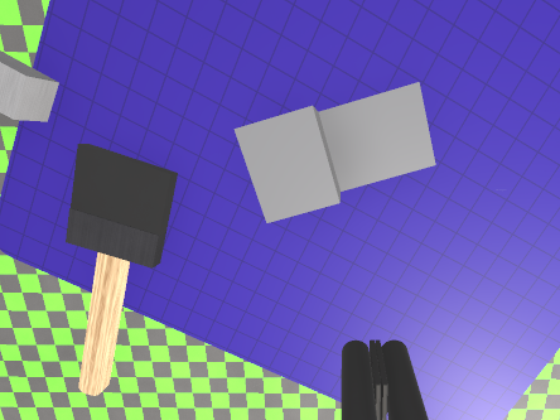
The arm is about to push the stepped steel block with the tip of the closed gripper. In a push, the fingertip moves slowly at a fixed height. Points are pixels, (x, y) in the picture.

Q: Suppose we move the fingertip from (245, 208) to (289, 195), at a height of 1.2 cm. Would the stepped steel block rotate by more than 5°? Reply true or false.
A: true

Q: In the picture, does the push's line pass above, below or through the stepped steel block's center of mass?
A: Below it

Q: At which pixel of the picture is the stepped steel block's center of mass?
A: (316, 157)

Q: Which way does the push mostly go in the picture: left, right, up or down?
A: right
